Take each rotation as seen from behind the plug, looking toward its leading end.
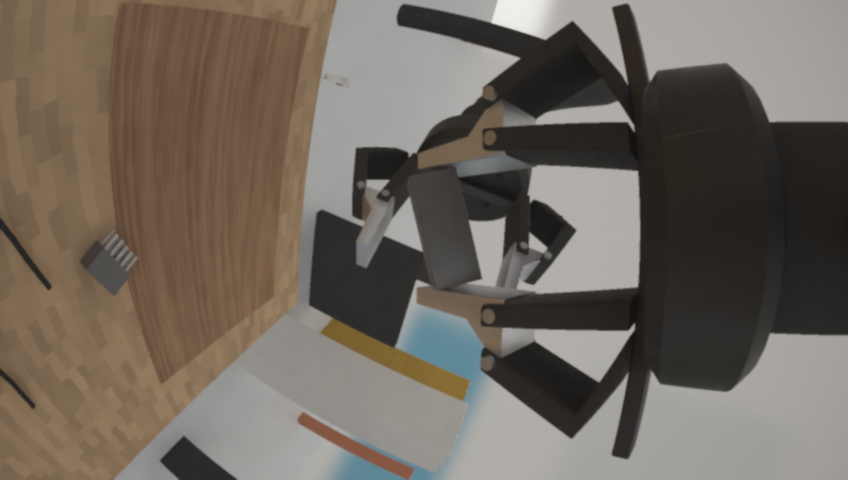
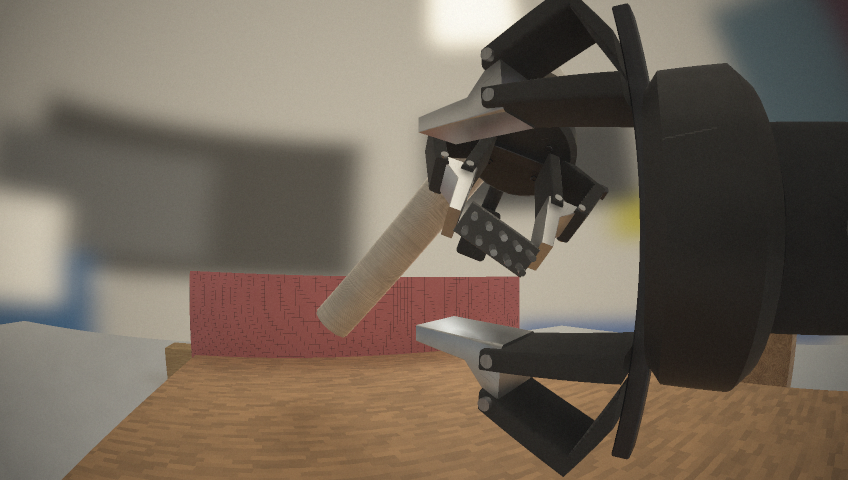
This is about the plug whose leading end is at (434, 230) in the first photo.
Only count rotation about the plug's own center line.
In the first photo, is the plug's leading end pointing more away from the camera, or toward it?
away
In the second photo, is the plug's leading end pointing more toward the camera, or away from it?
toward
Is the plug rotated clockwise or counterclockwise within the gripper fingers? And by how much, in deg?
counterclockwise, 14°
